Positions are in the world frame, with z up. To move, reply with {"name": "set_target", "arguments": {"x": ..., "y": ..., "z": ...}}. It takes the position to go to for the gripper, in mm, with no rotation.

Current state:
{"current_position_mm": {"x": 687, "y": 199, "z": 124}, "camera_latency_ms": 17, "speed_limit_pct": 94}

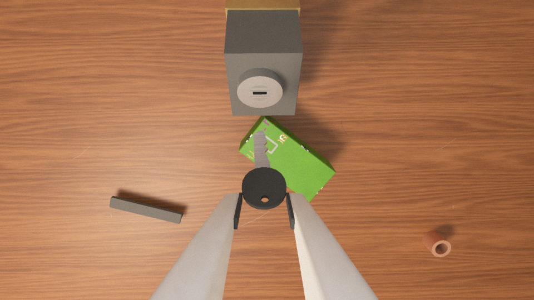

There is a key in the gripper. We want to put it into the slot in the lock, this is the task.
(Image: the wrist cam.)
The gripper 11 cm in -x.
{"name": "set_target", "arguments": {"x": 577, "y": 199, "z": 124}}
